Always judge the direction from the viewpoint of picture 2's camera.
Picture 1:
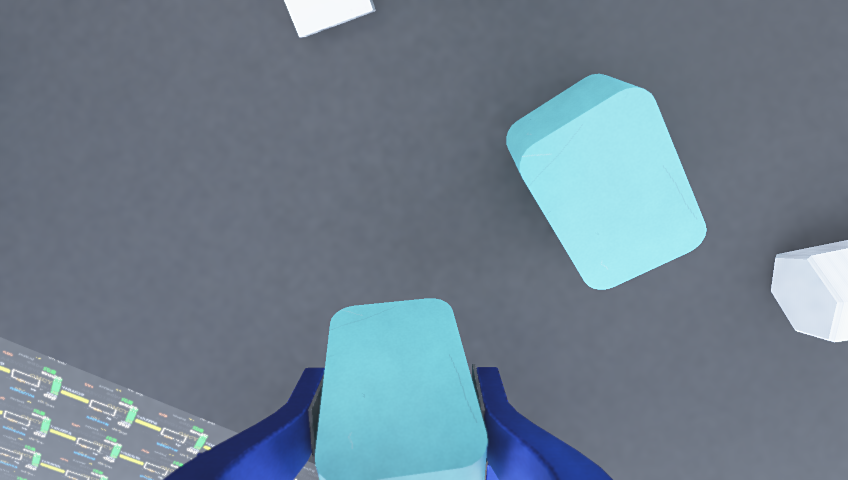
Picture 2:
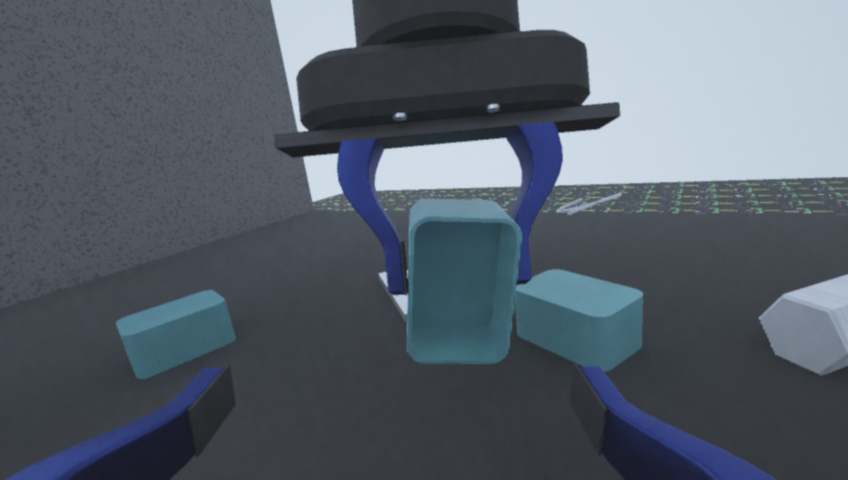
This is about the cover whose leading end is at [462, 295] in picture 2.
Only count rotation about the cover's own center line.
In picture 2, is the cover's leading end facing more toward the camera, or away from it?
Toward
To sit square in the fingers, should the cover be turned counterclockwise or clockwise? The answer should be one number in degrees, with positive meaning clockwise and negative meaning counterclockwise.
-7
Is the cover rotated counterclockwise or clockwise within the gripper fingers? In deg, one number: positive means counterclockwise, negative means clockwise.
-7
